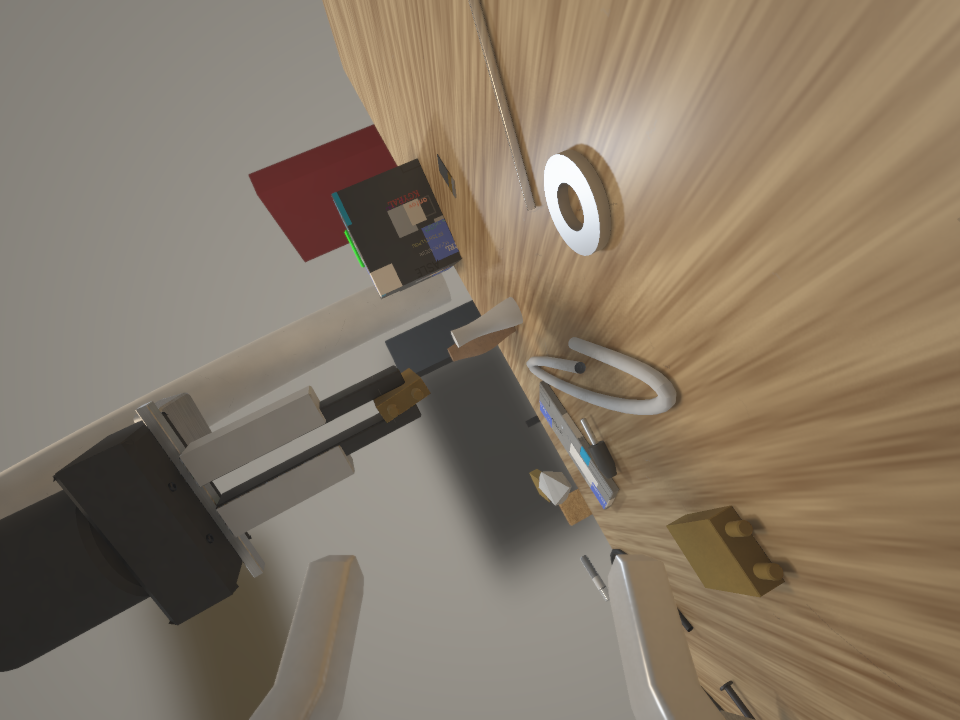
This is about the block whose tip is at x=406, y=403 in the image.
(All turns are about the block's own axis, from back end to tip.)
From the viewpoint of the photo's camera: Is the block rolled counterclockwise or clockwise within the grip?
Counterclockwise

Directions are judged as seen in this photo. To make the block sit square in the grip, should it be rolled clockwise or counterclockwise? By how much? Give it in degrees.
7° clockwise

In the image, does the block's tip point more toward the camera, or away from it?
Toward
